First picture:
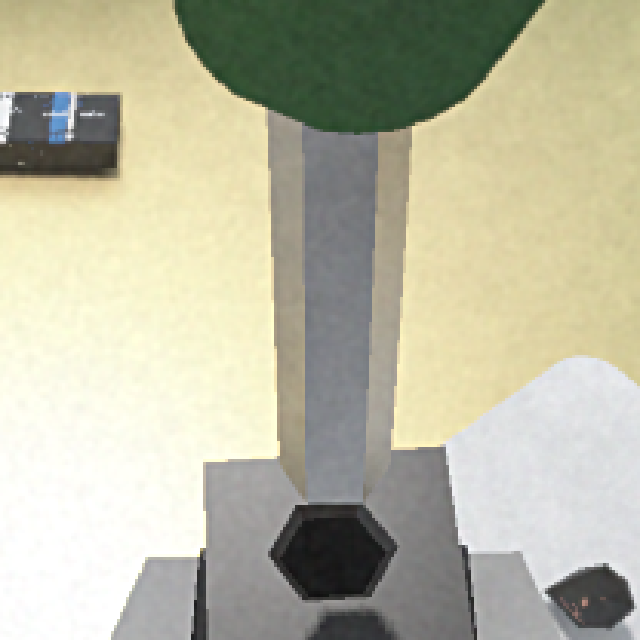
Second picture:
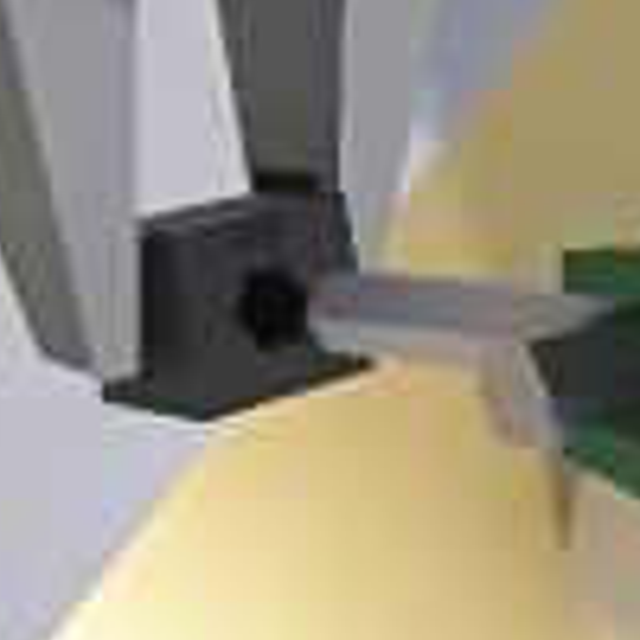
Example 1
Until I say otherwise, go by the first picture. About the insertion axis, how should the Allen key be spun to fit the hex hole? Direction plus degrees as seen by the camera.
CCW 4.8°

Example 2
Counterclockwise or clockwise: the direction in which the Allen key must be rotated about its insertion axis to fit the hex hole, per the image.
counterclockwise
